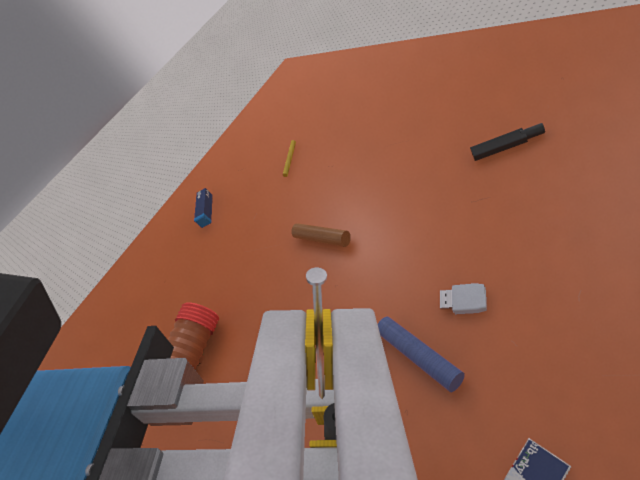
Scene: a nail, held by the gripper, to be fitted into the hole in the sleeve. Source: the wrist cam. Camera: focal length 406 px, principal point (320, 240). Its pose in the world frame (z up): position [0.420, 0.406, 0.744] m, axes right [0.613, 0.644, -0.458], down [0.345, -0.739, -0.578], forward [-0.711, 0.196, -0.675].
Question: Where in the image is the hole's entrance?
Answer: (338, 416)

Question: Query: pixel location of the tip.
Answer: (322, 398)

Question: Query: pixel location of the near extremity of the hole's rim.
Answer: (338, 422)

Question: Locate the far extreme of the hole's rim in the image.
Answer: (338, 411)

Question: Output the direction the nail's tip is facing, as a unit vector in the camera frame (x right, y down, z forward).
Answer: [0.03, 0.73, 0.68]

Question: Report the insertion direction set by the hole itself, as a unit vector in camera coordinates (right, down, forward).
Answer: [0.02, 0.71, 0.71]

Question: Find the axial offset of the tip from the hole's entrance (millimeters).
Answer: 16

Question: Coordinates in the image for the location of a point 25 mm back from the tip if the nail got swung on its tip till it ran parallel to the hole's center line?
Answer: (321, 366)

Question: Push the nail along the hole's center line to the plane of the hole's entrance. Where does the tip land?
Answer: (322, 416)

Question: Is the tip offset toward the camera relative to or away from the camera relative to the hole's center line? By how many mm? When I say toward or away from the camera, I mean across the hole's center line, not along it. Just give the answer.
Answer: 0 mm

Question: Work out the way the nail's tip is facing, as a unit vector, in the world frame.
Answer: [-0.22, -0.39, -0.89]

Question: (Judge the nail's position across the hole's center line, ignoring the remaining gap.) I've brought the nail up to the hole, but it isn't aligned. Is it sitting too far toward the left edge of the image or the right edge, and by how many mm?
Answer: The left edge, 6 mm

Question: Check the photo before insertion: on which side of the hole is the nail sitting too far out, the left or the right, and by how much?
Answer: The left, 6 mm

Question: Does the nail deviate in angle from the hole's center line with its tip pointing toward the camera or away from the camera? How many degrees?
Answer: 2° toward

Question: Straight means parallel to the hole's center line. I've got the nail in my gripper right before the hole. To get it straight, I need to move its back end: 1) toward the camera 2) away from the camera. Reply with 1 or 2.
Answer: 1

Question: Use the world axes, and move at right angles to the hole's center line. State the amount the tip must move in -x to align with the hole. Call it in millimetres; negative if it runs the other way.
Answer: -4

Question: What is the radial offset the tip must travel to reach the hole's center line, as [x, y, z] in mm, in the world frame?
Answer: [3.9, 3.8, -2.7]
